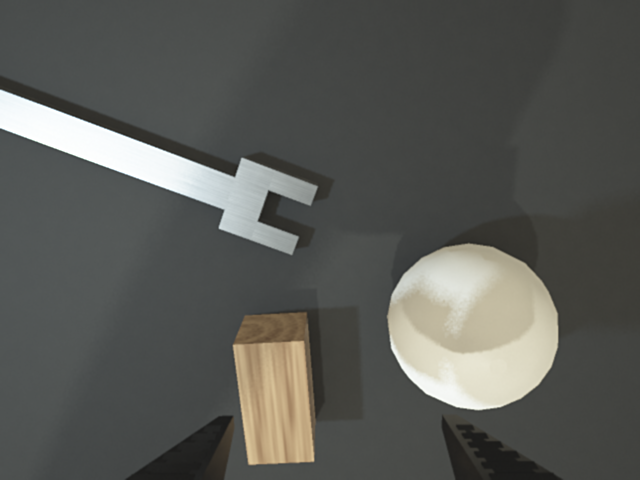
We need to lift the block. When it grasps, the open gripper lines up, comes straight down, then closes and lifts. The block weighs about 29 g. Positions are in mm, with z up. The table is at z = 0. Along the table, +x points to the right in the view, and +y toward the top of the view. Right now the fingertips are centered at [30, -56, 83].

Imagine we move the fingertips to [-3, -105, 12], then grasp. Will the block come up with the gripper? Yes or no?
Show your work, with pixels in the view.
Open fingertips: [199, 411] and [326, 410]
Their height above the table: 12 mm
Way in: clear.
The fingers overlap it by 16 mm from their tips.
Width at the pads: 30 mm
Once gripped, the pads press on it head-on.
Weight: about 29 g
Center of mass: [278, 386], 14 mm horizontally from the middle of where it's gripped
The pads can hold that.
Answer: Yes

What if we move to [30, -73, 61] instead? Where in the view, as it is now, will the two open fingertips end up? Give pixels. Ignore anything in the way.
[248, 420] and [421, 419]

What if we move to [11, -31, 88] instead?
[151, 352] and [377, 350]
